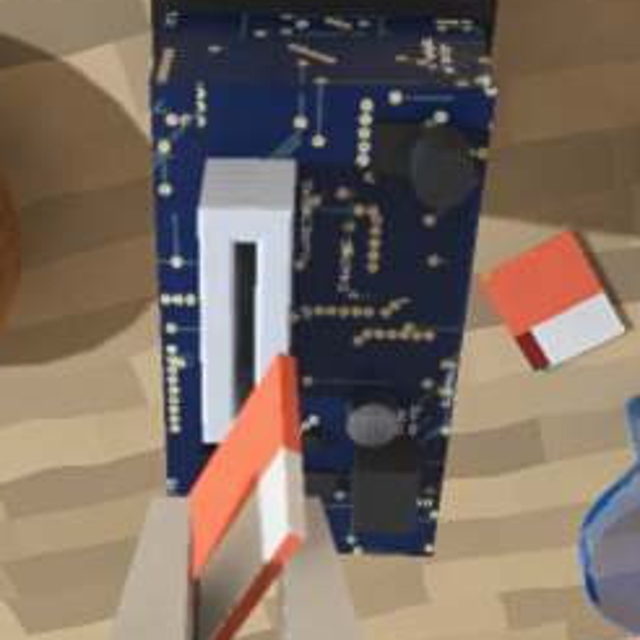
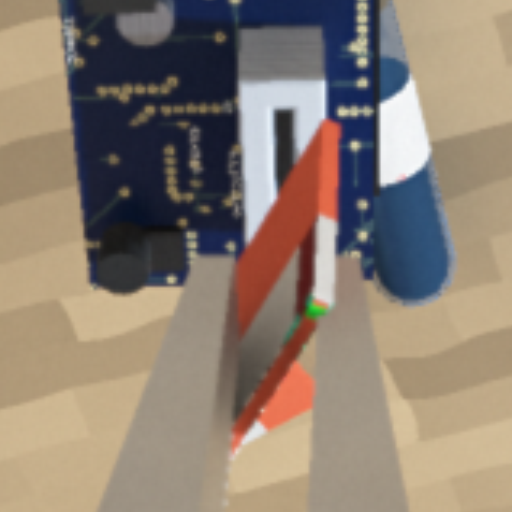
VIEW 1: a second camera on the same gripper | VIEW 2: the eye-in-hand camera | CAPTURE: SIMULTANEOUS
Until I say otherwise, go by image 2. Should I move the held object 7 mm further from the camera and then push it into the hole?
Not yet. Swing the held object's rear end 3° to the right, pivoting on its leading end. Turn it 27° anticlockwise, as seen from its rear end. Then make that move, and push it straight in.
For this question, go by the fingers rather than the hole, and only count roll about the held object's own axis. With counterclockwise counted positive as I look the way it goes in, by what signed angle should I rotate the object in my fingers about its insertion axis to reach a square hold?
27°
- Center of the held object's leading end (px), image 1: (238, 431)
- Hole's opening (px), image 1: (245, 336)
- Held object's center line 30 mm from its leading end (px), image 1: (238, 602)
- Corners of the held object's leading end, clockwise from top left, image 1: (278, 350), (294, 357), (201, 505), (186, 499)
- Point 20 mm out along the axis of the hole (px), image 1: (236, 433)
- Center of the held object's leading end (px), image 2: (286, 195)
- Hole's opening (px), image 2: (284, 192)
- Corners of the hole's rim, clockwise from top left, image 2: (271, 110), (292, 110), (297, 269), (277, 269)
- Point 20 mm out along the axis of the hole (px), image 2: (285, 292)
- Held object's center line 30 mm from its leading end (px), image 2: (272, 368)
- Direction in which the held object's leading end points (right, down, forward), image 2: [0.00, -0.49, 0.87]
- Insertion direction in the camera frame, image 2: [-0.05, -0.48, 0.88]
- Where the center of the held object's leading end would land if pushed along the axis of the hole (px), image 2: (286, 147)
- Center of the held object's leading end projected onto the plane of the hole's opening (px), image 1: (242, 383)
